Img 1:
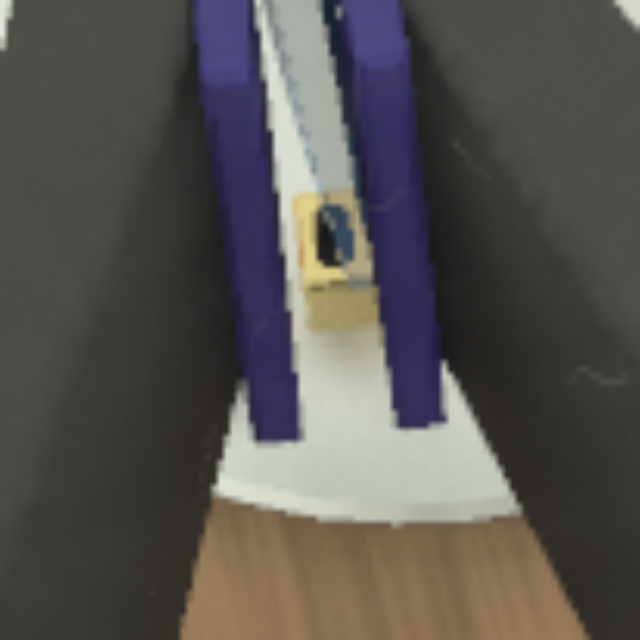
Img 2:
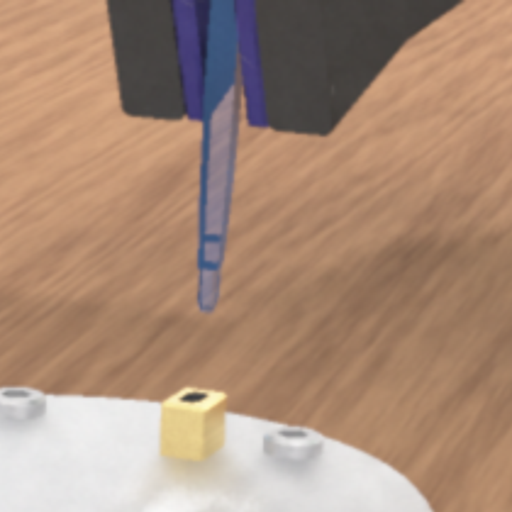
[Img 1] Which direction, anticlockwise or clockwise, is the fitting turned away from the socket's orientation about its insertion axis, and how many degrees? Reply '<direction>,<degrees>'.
anticlockwise,12

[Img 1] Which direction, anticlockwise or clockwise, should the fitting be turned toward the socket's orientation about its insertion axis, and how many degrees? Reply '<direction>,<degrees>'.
clockwise,12

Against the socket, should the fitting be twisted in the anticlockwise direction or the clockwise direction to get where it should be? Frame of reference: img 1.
clockwise

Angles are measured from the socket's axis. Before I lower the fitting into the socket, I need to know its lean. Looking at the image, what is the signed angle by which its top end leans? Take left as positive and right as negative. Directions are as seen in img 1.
3°

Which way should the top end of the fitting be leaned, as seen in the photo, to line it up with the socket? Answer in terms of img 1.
Right

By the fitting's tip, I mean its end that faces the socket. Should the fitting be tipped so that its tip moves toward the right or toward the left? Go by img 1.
Its tip should move toward the left.

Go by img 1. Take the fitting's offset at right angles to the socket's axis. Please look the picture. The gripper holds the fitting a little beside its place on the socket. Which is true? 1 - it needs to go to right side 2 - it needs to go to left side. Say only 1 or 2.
2

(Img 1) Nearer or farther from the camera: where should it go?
farther

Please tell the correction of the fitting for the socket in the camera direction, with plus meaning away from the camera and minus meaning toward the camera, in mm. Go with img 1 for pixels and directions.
+7.1 mm

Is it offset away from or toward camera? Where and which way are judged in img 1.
Toward
